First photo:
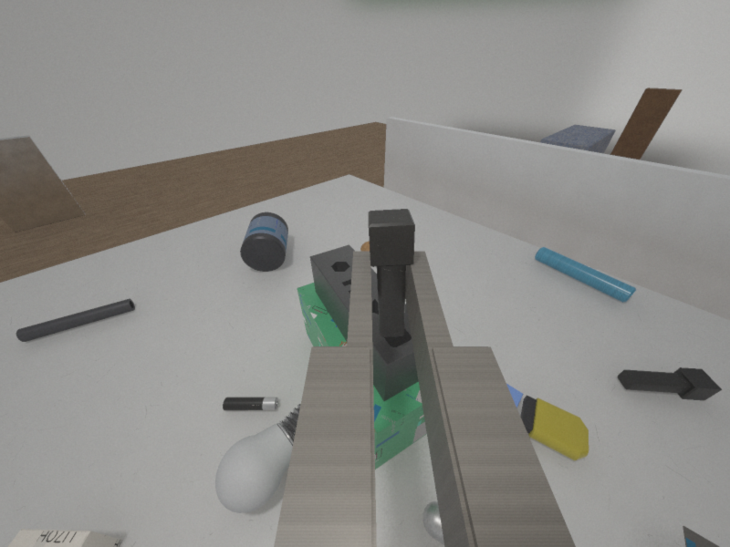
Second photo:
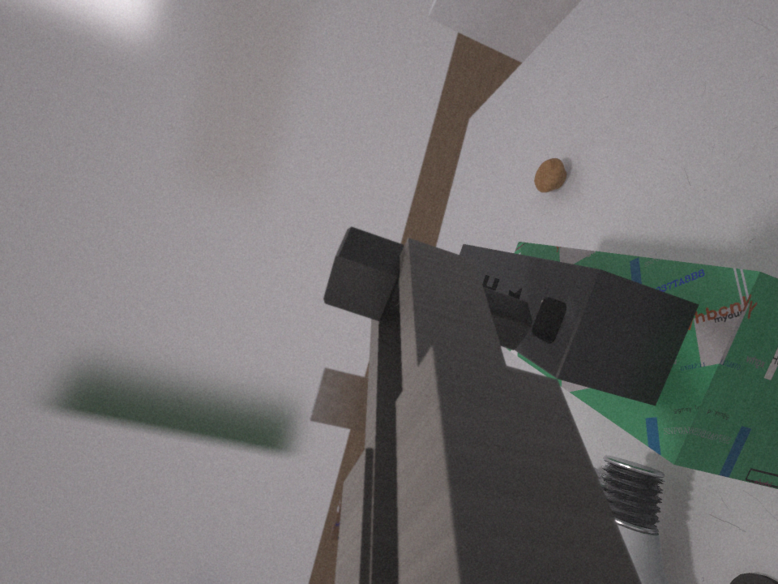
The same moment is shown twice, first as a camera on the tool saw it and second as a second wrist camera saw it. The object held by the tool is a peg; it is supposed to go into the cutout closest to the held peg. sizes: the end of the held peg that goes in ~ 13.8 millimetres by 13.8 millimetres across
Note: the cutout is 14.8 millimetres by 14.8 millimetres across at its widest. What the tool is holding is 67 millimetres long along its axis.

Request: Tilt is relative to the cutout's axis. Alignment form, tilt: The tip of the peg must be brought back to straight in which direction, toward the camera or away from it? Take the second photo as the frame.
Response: The tip must be brought back 8° away from the camera.
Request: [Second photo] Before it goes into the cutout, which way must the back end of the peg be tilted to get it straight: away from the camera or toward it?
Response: The back end must be tilted 8° toward the camera.
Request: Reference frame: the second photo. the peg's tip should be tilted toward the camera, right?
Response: no
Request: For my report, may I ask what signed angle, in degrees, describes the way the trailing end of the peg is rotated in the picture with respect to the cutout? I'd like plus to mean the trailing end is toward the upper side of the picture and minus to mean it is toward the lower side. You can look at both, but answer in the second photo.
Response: +2°
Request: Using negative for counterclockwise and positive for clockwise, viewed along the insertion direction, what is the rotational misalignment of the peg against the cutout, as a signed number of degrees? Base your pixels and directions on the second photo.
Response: +30°
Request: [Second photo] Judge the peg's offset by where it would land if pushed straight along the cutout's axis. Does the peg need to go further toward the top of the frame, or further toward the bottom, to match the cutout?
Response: Further toward the top
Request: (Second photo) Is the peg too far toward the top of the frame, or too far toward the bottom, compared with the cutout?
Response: Too far toward the bottom
